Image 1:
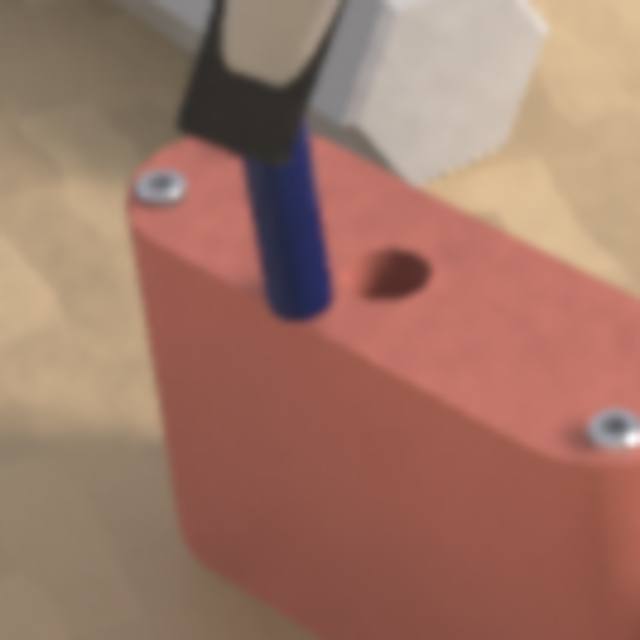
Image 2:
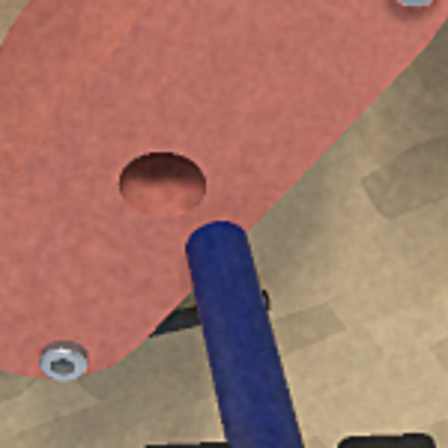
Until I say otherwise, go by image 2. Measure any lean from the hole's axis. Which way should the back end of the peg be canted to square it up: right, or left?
It should be canted left.
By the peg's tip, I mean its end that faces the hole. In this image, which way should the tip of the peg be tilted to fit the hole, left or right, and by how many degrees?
Right, 11 degrees
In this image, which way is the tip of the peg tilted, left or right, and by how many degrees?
Left, 11 degrees
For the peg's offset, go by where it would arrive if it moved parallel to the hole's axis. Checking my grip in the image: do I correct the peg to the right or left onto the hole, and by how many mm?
Left, 5 mm
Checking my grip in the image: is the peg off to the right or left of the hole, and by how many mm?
Right, 5 mm
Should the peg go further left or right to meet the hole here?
left
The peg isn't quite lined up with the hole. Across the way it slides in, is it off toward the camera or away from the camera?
away
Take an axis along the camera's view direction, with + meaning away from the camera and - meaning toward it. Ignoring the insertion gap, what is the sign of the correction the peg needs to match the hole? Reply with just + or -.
-
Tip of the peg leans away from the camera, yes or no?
Yes
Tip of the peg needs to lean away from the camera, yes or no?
No
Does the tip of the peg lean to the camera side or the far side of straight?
It leans to the far side, by 2°.
